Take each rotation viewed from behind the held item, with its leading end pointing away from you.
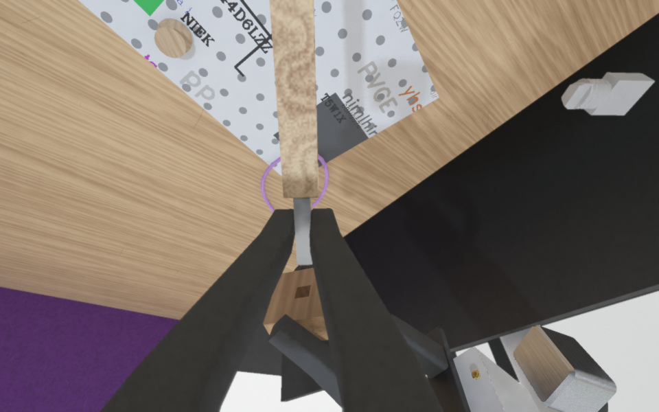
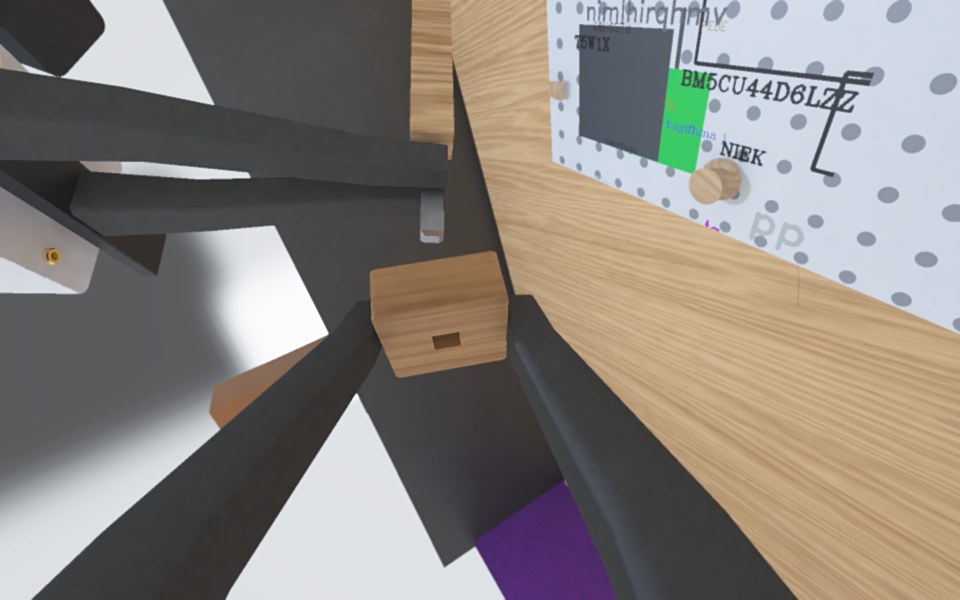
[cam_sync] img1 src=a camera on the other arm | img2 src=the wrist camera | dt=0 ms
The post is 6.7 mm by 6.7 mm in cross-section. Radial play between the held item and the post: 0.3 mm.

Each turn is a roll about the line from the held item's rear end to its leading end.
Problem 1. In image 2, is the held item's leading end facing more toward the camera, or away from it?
Away
